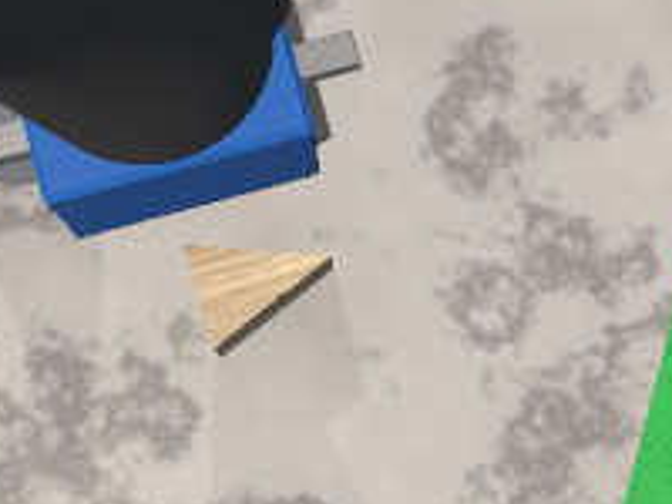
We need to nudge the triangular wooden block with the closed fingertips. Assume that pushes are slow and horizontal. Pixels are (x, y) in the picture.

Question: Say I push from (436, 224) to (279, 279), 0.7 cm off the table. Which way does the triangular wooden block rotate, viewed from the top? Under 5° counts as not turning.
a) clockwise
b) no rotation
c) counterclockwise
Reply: b
